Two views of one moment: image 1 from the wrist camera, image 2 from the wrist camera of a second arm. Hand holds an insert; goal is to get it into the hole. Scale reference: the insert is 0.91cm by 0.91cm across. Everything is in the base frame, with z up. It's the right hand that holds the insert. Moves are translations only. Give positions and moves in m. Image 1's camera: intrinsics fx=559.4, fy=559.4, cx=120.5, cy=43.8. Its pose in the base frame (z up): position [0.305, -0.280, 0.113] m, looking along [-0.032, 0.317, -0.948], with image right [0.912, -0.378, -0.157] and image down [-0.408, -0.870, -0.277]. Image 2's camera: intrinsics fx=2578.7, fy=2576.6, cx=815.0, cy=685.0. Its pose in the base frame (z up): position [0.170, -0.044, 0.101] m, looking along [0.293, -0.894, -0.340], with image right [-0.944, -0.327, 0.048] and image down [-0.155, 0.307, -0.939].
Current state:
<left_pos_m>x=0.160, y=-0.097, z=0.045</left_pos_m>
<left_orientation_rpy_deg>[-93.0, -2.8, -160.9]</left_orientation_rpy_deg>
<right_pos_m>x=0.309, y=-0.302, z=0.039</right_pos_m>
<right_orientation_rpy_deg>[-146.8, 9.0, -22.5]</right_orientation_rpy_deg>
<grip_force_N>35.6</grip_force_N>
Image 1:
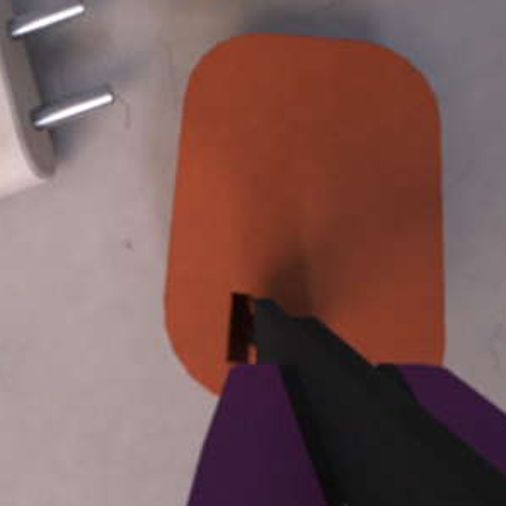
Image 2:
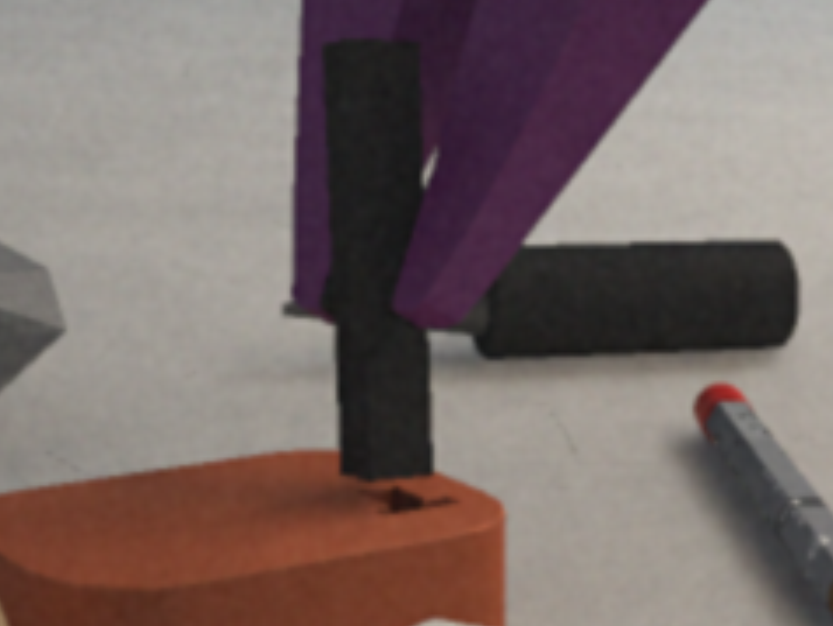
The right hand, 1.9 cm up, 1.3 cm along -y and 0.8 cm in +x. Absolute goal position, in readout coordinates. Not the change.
x=0.317, y=-0.315, z=0.058
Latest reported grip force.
35.6 N
